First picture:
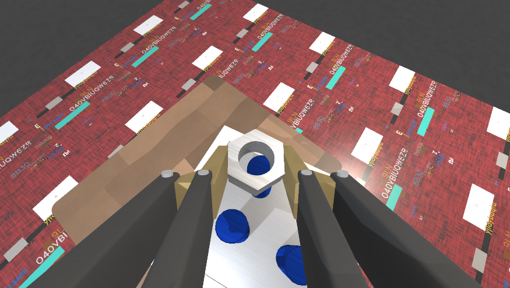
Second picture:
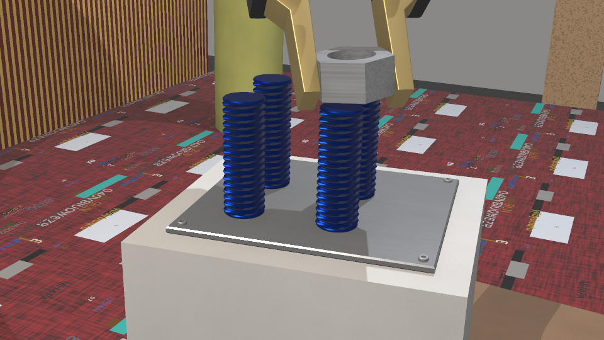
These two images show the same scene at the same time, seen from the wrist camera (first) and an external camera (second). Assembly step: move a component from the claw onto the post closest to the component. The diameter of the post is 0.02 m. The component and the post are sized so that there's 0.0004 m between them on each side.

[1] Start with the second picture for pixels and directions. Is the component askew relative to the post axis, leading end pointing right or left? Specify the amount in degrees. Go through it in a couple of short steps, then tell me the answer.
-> Leading end at (352, 93)
10 mm back along its center line: (352, 70)
If it were straight, that would be at (353, 70)
The difference has a component of 1.8 px left
At about 2.35 px/mm, that's 1.8 / 2.35 = 0.8 mm
Its top leans asin(0.8 / 10) = 5° that way, so its leading end points right
=> Right, 5°
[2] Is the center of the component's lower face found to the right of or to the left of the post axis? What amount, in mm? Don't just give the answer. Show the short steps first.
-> Leading end at (352, 93), post at (341, 106)
Gap along the axis ≈ 5.4 mm
Pushed straight on, it lands at (352, 105)
Its miss has a component of 10.2 px right
Scale that way ≈ 2.32 px/mm
Offset = 10.2 / 2.32 = 4.4 mm
=> Right, 4.4 mm
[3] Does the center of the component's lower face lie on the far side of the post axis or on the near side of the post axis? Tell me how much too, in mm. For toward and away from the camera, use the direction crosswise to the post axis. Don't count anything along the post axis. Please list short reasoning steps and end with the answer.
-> The second picture: leading end at (352, 93), post at (341, 106)
The first picture: leading end at (254, 167), post at (261, 168)
Let g be the gap along the axis, d the offset away from the second picture's camera, and s the offset to the right in the second picture
s ≈ 4.4 mm
In the second picture it looks 5.8 mm out along the axis: 0.97 g + 0.26 d = 5.8
In the first picture it looks 0.4 mm out along the axis: 0.31 g - 0.94 d + 0.15 s = 0.4
Solving: g = 5.4 mm, d = 2.1 mm
=> Far side, 2.1 mm
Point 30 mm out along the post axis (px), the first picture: (263, 150)
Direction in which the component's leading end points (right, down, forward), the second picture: [0.05, 0.93, 0.35]
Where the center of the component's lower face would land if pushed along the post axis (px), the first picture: (254, 169)
